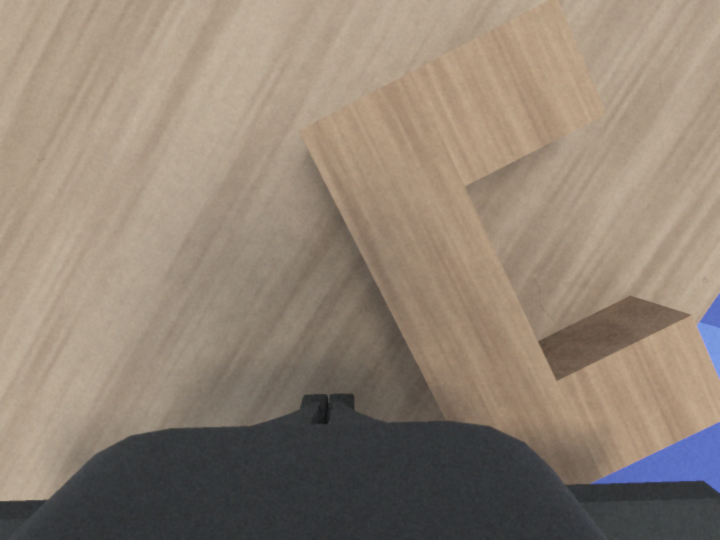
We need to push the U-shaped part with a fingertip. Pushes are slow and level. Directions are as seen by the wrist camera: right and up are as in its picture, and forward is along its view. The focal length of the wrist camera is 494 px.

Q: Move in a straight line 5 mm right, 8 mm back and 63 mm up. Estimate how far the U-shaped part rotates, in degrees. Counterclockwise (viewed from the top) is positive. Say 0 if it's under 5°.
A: -12

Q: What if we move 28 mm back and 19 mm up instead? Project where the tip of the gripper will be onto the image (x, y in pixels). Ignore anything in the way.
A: (320, 367)

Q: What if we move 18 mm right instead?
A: (398, 422)
